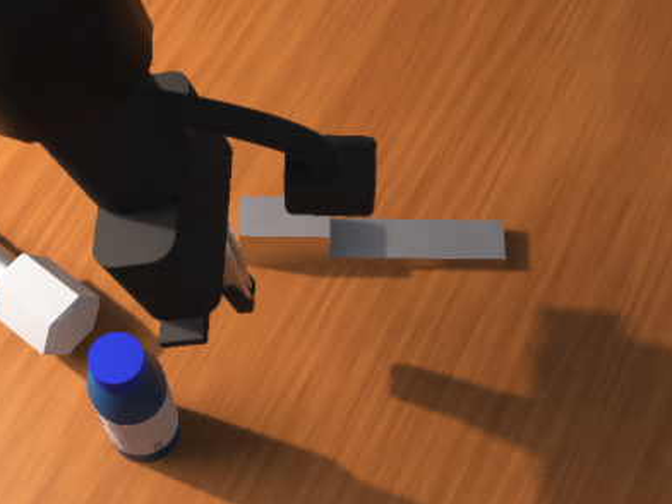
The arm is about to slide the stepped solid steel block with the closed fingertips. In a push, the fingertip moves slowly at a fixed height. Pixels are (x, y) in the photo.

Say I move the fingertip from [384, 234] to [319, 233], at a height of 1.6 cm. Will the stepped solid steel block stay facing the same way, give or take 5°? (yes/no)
yes
